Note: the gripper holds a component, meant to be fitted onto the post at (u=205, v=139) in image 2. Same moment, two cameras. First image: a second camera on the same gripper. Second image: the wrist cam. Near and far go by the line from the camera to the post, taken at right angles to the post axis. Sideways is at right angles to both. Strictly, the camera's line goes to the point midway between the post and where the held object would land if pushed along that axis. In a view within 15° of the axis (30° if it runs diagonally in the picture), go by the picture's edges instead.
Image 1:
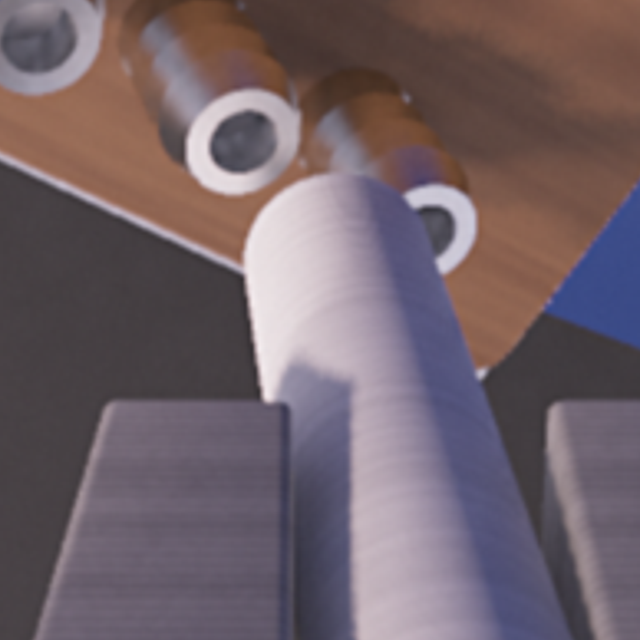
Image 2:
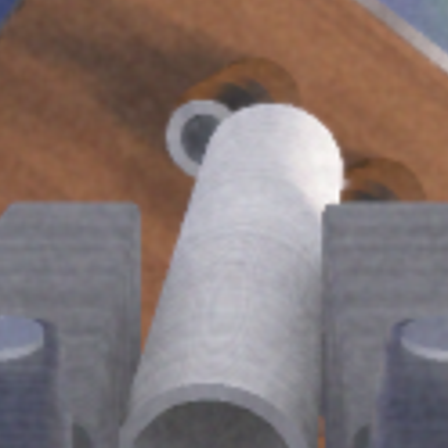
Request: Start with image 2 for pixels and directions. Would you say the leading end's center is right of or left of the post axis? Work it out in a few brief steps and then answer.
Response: Leading end at (272, 167), post at (205, 139)
Gap along the axis ≈ 2.8 mm
Pushed straight on, it lands at (281, 159)
Its miss has a component of 76.2 px right
Scale that way ≈ 10.38 px/mm
Offset = 76.2 / 10.38 = 7.3 mm
Final answer: Right
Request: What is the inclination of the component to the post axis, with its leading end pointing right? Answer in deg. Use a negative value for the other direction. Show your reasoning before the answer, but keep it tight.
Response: Leading end at (272, 167)
30 mm back along its center line: (242, 321)
If it were straight, that would be at (155, 269)
The difference has a component of 82.7 px right
At about 13.19 px/mm, that's 82.7 / 13.19 = 6.3 mm
Its back end leans asin(6.3 / 30) = 12° that way, so its leading end points left
Final answer: -12
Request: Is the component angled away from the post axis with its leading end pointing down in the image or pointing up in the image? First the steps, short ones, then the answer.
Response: Leading end at (272, 167)
30 mm back along its center line: (242, 321)
If it were straight, that would be at (155, 269)
The difference has a component of 47.8 px down in the image
At about 13.34 px/mm, that's 47.8 / 13.34 = 3.6 mm
Its back end leans asin(3.6 / 30) = 7° that way, so its leading end points up in the image
Final answer: Up
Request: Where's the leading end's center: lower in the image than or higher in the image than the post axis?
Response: Lower
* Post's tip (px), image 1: (424, 234)
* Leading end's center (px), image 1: (337, 256)
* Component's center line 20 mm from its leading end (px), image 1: (377, 415)
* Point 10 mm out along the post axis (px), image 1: (480, 315)
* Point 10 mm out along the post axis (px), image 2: (168, 166)
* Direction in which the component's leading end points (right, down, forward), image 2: [0.09, -0.22, 0.97]
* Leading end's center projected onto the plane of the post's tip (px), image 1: (324, 234)
